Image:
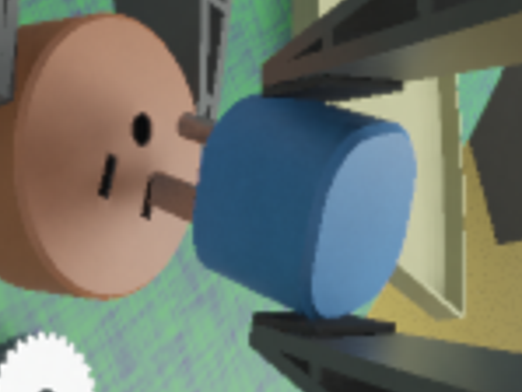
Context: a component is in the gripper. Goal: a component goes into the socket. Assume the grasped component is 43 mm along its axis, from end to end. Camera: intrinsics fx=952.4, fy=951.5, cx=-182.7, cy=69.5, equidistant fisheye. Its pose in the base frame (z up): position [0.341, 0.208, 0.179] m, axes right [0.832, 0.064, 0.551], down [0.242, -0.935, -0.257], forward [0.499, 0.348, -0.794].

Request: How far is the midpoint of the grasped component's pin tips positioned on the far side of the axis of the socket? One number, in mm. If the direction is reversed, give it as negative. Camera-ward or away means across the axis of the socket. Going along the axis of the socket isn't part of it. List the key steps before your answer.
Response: Leading end at [180, 155], socket at [135, 160]
Gap along the axis ≈ 4.8 mm
Pushed straight in, it lands at [159, 155]
Its miss has a component of 24.3 px away from the camera
Scale that way ≈ 3.33 px/mm
Offset = 24.3 / 3.33 = 7.3 mm
Answer: +7.3

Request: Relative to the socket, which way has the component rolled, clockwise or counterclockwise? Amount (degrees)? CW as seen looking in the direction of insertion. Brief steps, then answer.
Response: Across its leading end, its midline runs from [175, 198] to [185, 111]
Matched to the socket, that would run from [161, 196] to [198, 114]
So it's rolled about 27° counterclockwise
Answer: 27 deg counterclockwise

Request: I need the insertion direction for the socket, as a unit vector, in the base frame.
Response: [0.00, 0.19, -0.98]

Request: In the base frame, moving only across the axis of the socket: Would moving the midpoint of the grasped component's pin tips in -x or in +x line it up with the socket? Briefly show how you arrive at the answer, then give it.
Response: Move down in the image ≈ 0.8 mm, along [0.19, -0.96, -0.19]
Move away from the camera ≈ -7.3 mm, along [0.98, 0.18, 0.04]
x: 0.8 × 0.19 + -7.3 × 0.98 = -7.0 mm
Answer: -x

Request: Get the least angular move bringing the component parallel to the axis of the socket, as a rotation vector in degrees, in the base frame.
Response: [-16, 4, 1]

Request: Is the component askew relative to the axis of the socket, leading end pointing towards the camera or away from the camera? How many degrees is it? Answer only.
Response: 7 deg away

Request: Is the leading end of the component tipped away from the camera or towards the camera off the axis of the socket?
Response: Away

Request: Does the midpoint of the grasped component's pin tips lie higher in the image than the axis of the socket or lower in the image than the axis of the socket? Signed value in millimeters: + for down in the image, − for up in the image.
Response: -0.8

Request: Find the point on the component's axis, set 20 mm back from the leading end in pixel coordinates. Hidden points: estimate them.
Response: [261, 185]

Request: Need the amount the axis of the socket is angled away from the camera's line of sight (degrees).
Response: 51

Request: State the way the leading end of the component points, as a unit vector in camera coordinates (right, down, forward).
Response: [-0.40, -0.19, 0.90]

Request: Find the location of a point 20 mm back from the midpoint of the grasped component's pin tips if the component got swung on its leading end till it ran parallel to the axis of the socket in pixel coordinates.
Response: [272, 153]
